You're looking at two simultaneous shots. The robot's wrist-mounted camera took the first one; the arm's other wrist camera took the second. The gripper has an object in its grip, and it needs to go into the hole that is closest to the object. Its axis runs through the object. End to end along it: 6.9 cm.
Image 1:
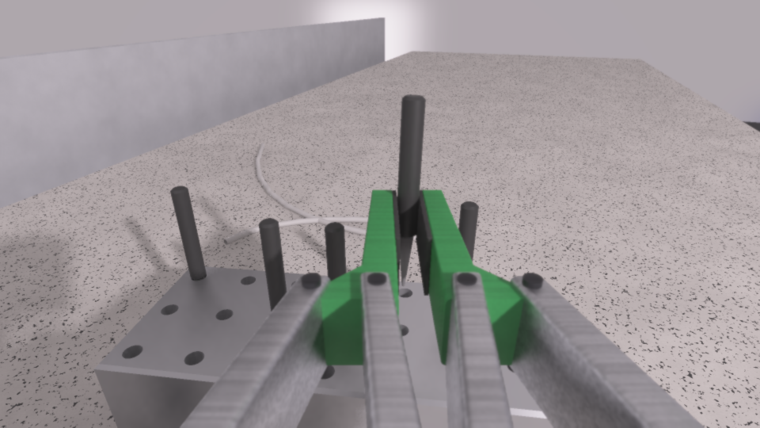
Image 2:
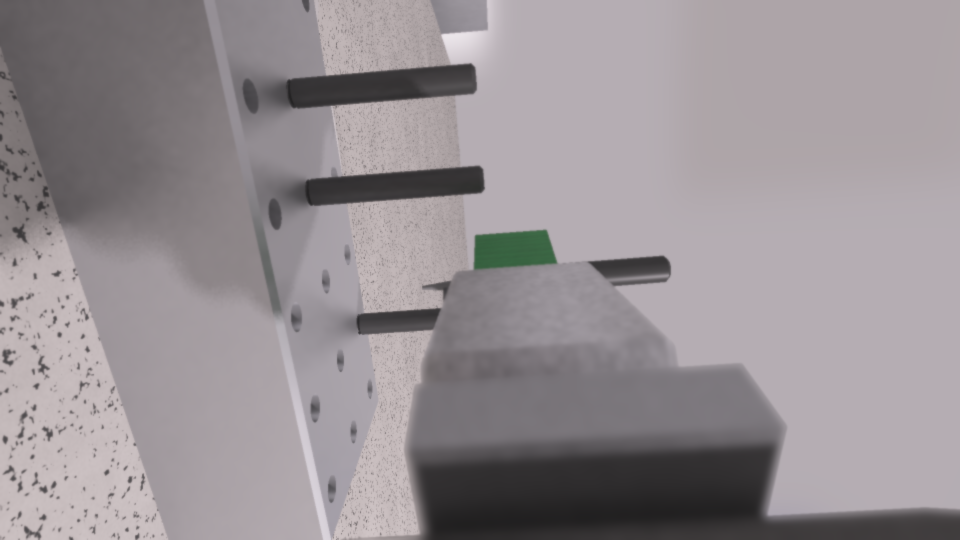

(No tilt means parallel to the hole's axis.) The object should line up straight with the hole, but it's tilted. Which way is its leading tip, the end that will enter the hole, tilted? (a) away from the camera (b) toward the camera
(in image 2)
b
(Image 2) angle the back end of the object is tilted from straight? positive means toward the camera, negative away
-4.2°
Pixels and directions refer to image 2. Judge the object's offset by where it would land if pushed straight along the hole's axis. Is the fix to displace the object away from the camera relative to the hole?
Yes
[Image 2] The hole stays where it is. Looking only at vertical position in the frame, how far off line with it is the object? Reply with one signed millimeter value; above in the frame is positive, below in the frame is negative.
-4.0 mm
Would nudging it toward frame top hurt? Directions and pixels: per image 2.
No
